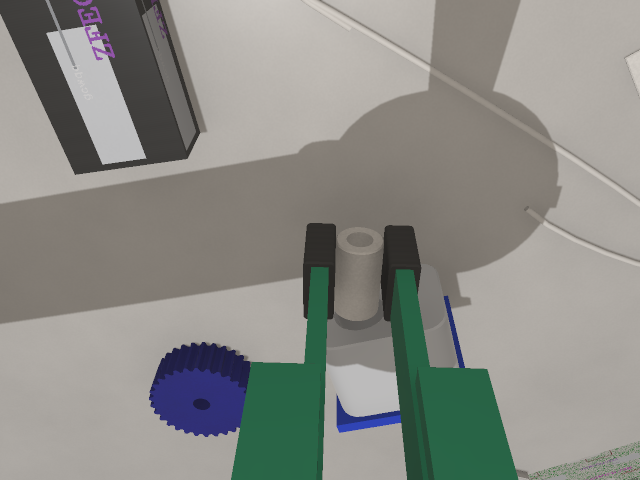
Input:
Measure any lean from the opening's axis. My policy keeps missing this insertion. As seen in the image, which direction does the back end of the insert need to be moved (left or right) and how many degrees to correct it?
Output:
Left, 17 degrees

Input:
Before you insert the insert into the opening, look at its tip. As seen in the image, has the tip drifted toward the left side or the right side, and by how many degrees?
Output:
The left side, 17 degrees

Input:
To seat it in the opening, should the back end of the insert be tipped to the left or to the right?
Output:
left

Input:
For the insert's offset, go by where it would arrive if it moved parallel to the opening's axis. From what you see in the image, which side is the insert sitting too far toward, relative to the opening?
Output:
The left

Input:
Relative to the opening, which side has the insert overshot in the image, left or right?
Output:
Left
